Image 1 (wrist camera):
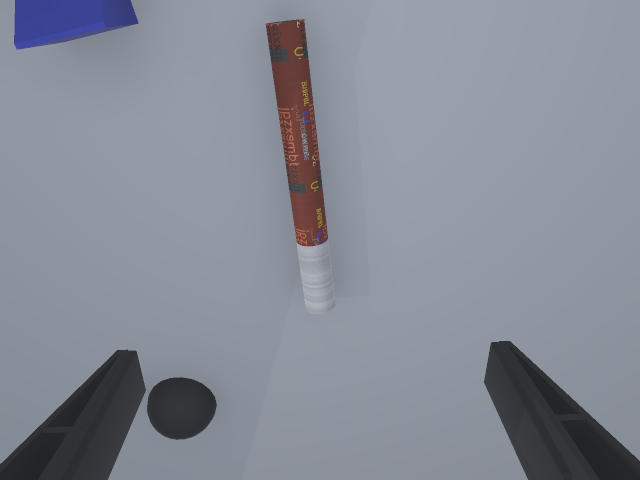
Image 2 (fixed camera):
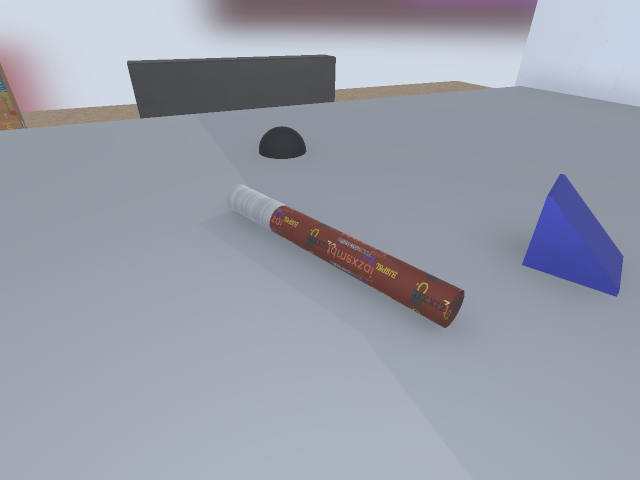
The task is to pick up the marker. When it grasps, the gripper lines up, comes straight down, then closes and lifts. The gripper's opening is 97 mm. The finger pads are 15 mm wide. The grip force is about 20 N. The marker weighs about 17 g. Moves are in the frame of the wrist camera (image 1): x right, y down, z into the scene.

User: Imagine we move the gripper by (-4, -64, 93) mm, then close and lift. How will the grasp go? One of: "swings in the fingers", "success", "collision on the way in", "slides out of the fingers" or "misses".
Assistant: success
